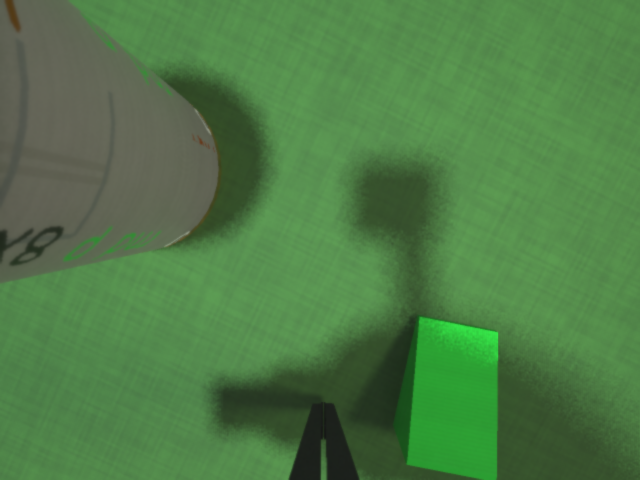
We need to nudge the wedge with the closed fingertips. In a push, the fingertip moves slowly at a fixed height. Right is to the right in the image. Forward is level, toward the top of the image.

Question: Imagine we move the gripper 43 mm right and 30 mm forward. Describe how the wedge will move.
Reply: It slides, and turns clockwise by about 20° (seen from above).
